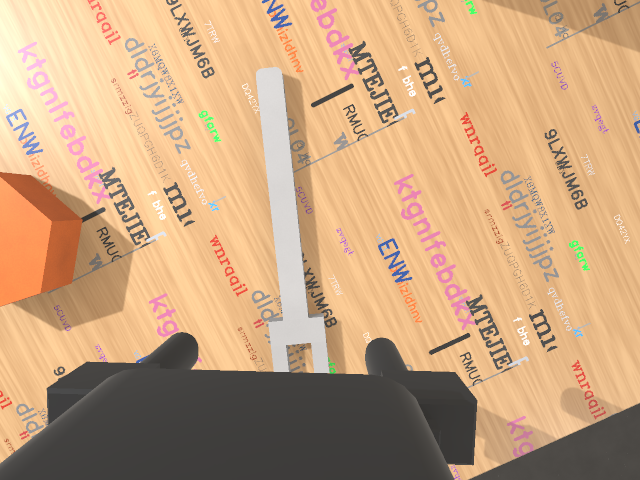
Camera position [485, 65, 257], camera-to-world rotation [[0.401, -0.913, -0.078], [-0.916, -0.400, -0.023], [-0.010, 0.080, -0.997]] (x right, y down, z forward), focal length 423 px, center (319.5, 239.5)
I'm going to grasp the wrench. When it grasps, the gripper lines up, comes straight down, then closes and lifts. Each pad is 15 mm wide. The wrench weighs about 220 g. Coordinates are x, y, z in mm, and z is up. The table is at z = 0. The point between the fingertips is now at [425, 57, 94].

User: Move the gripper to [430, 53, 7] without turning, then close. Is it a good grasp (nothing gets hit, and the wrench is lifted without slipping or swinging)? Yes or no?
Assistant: No

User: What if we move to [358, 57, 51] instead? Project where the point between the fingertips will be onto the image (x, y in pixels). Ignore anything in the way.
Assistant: [238, 441]

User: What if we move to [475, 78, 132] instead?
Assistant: [268, 220]
